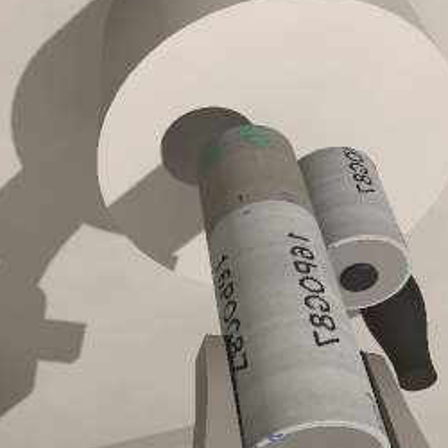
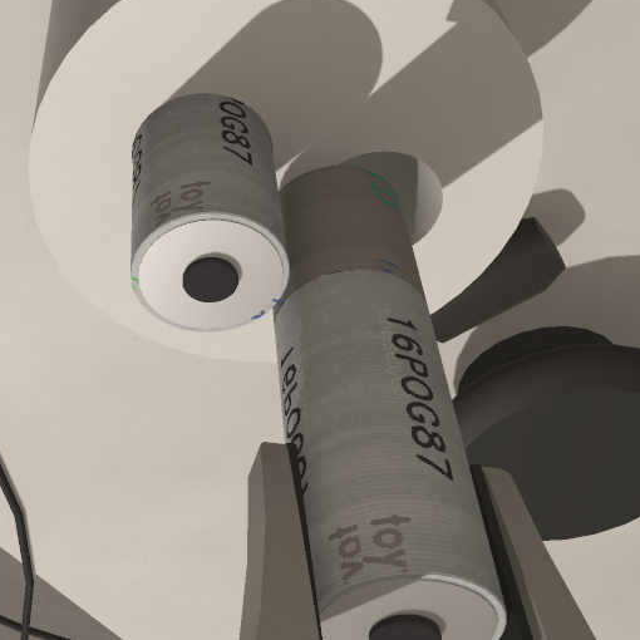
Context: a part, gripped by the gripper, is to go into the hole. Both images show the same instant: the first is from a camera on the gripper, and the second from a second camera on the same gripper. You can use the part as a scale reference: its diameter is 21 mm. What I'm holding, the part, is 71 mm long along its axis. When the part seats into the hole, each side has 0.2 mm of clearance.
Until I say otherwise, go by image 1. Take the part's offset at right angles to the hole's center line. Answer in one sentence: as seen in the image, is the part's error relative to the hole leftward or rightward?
Its error is rightward.

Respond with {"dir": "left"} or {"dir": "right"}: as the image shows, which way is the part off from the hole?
{"dir": "right"}

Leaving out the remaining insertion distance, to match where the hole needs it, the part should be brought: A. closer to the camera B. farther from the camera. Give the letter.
A

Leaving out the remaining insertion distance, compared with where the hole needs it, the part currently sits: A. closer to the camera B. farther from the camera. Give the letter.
B

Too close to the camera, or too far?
Too far.
